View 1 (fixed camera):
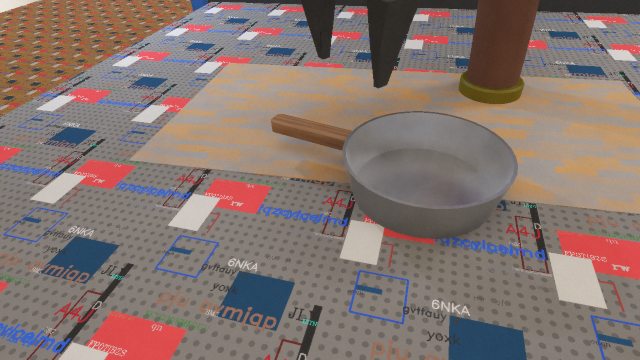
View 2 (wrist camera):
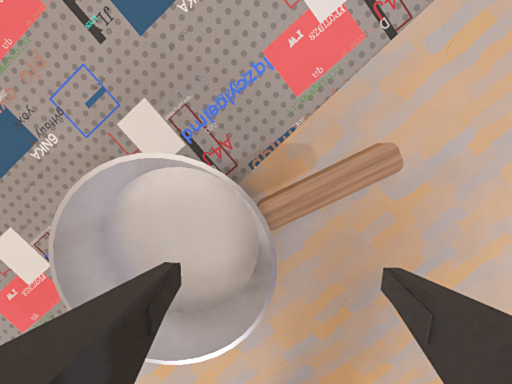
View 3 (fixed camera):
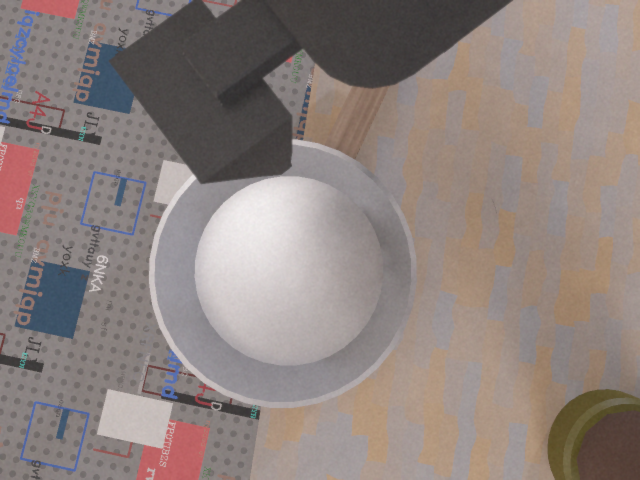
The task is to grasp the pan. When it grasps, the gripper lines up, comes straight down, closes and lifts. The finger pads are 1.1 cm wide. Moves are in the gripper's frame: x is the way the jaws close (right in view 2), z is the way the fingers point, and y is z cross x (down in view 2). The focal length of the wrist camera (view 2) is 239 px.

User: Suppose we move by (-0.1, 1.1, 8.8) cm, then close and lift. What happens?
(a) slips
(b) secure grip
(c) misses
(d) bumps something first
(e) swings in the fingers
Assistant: e
